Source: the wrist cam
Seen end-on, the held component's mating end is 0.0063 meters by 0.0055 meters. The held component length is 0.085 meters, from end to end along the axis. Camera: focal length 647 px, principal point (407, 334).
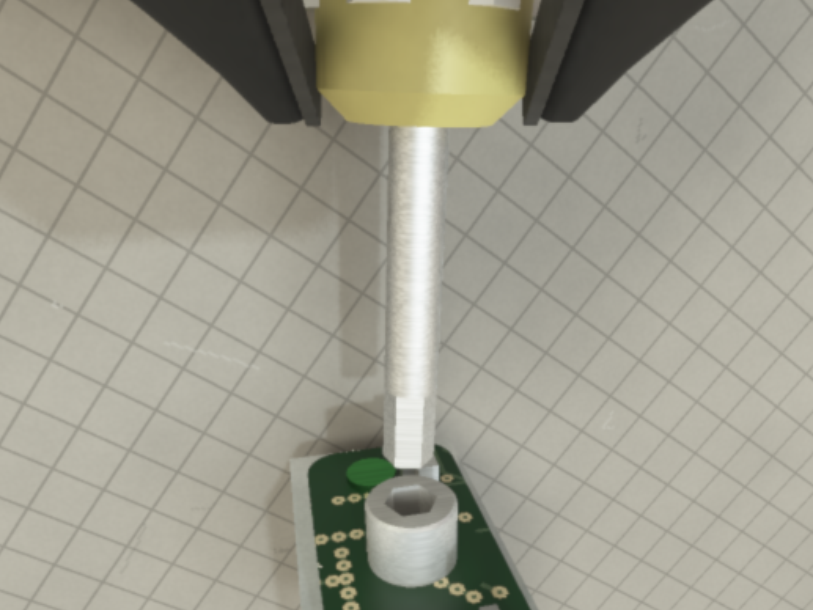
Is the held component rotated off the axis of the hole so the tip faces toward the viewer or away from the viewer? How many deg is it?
0°
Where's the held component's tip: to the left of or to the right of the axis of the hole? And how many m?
0.0002 m left
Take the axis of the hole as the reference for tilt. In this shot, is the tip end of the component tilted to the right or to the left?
It's tilted to the left.
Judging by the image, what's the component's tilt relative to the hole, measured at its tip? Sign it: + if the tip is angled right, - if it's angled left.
-3°
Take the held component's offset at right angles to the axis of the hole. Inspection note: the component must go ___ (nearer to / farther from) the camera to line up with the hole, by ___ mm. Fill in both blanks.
Nearer to, 1.6 mm
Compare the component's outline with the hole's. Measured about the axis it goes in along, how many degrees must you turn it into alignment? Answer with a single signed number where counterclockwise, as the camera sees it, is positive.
+13 degrees
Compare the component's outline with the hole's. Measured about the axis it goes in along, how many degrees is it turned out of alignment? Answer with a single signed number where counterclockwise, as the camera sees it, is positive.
-13 degrees
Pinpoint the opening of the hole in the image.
(411, 500)
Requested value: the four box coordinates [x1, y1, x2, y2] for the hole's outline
[385, 485, 436, 516]
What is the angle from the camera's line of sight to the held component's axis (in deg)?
58
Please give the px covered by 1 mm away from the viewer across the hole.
4.8
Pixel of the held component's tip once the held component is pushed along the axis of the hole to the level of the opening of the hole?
(409, 492)
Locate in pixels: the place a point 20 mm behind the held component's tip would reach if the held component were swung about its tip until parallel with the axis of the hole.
(404, 308)
